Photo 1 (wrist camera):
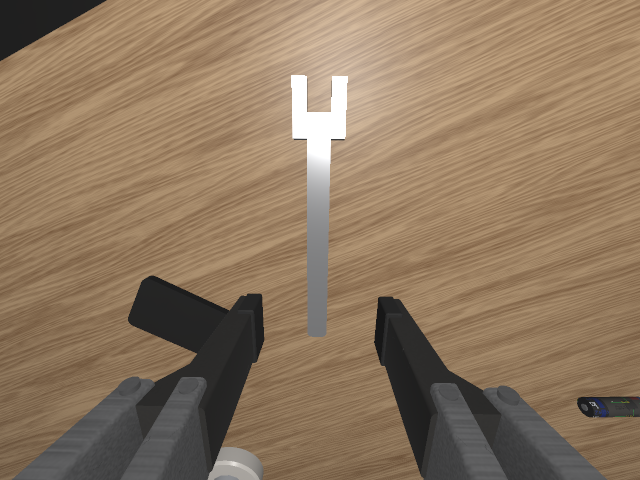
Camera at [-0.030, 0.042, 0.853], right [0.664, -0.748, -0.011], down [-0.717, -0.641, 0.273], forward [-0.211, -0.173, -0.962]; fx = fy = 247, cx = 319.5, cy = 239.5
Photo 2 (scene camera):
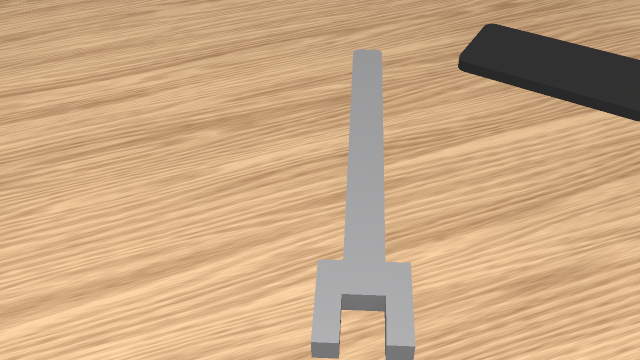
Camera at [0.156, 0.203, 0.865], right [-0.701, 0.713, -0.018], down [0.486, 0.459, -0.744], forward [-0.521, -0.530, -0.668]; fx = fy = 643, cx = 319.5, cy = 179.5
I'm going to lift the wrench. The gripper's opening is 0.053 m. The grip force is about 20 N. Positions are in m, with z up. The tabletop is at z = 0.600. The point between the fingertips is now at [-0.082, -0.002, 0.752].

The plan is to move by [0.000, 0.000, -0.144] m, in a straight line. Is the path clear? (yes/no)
yes

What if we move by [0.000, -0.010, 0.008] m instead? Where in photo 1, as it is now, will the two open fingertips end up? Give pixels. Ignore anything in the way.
[277, 340] and [395, 343]

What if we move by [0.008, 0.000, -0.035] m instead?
[285, 275] and [373, 277]
